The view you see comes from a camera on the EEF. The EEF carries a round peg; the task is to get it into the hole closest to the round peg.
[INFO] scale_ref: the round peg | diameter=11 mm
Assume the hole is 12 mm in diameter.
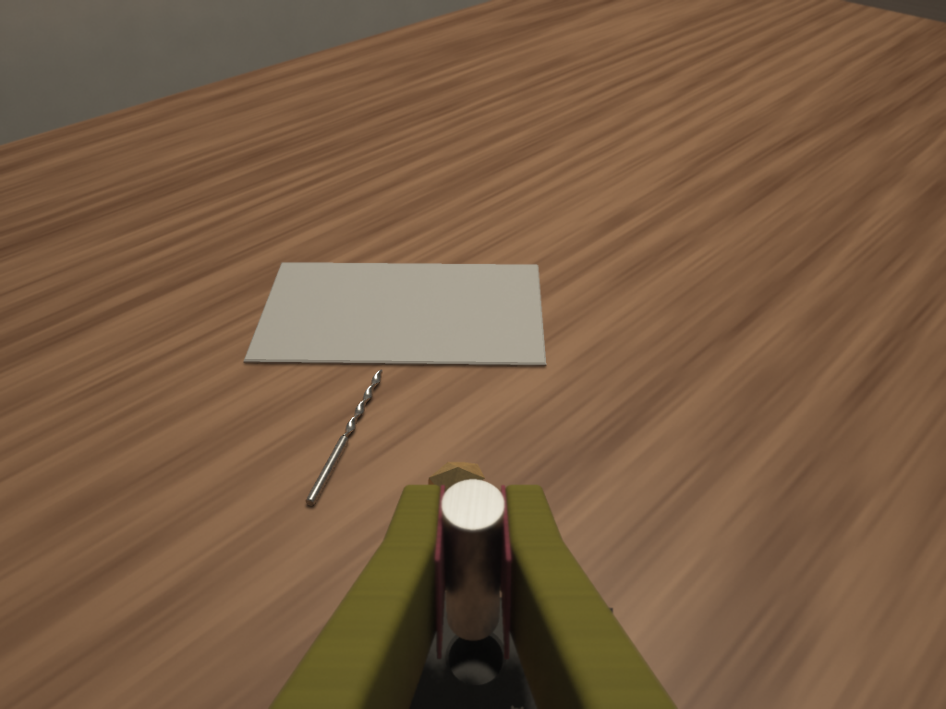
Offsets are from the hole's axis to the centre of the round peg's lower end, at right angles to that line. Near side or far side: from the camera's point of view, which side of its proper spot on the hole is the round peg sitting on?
Far side
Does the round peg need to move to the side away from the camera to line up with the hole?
No
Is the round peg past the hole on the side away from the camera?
Yes
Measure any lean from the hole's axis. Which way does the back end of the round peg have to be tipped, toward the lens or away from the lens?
Toward the lens
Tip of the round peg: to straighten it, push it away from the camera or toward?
Away
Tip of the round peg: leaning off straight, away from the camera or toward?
Toward
